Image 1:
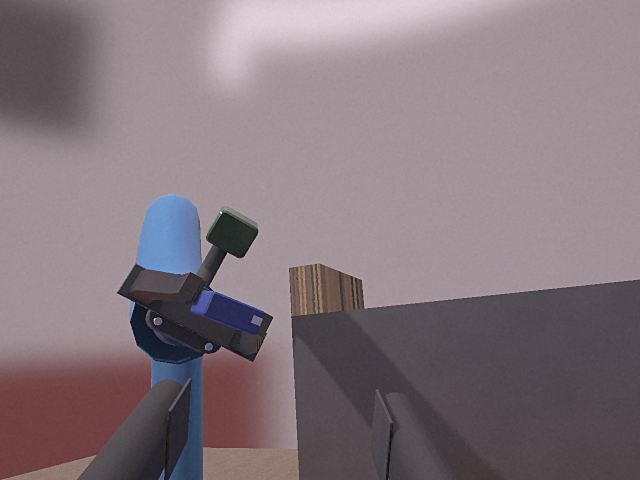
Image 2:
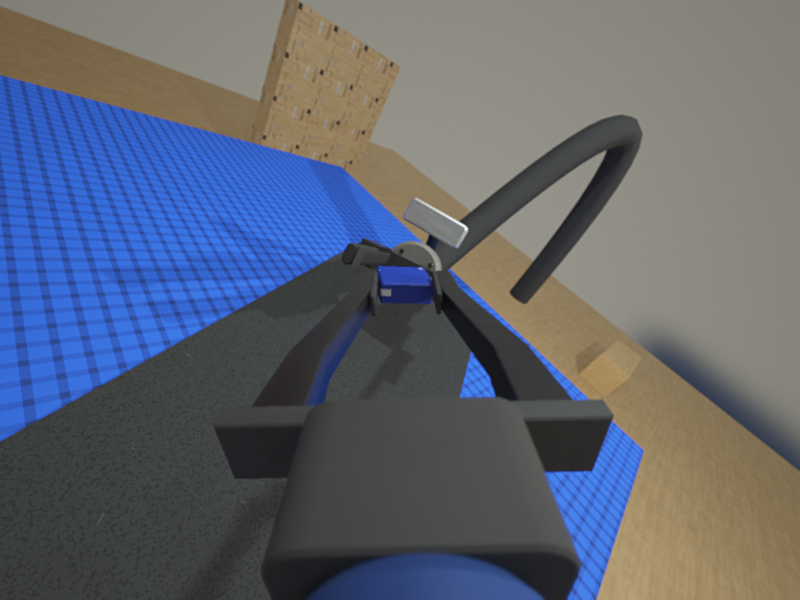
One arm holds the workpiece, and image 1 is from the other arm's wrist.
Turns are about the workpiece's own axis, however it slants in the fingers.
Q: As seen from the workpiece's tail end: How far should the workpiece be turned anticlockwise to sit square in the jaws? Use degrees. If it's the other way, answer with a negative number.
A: 7
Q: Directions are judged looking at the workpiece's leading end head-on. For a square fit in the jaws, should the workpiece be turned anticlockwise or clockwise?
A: Clockwise
